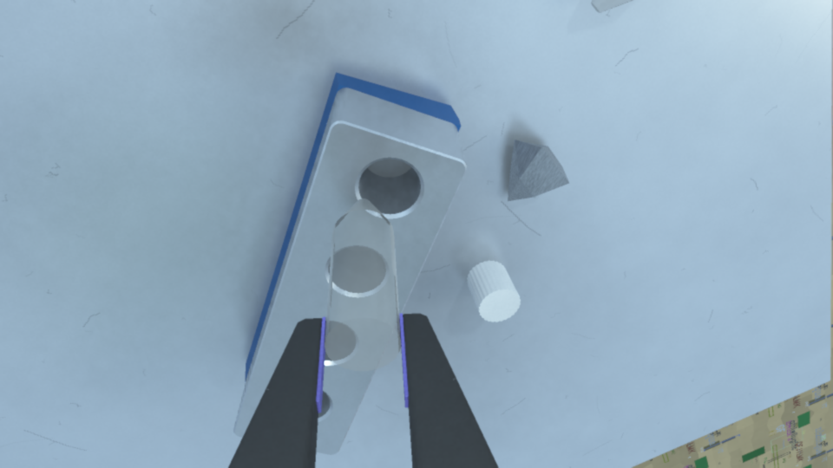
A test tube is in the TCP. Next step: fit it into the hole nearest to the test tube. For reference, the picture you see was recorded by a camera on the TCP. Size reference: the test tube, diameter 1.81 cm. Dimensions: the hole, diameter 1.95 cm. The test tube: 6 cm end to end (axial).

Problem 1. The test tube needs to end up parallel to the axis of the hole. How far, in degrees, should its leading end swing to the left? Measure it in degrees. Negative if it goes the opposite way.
-2
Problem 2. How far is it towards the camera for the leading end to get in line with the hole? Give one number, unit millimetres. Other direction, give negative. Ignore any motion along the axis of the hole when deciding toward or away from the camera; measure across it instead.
+6
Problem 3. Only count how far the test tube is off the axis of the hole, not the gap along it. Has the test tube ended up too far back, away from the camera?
Yes
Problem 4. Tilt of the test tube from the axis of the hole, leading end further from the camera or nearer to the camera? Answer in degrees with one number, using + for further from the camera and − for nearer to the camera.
-4
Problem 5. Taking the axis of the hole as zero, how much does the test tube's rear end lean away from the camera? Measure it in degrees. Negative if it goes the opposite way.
+4
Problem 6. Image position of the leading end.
(363, 204)
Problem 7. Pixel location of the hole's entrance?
(389, 189)
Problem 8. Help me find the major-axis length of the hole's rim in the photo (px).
62 px
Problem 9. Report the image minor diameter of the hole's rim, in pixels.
55 px
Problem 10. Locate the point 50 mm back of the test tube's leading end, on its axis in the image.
(363, 314)
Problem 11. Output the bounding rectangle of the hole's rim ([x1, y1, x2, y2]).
[358, 160, 420, 215]
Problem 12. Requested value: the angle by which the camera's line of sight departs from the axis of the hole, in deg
28°
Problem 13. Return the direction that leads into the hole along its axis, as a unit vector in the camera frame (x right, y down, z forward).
[-0.05, -0.53, 0.85]
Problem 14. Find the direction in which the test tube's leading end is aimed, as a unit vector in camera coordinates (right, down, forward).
[-0.08, -0.59, 0.80]
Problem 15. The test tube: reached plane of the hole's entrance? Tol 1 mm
Yes
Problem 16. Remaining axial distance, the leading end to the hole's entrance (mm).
0 mm
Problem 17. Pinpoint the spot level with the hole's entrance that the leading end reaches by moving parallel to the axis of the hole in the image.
(363, 204)
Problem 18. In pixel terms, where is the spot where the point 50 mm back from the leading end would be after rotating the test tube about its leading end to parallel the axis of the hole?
(357, 303)
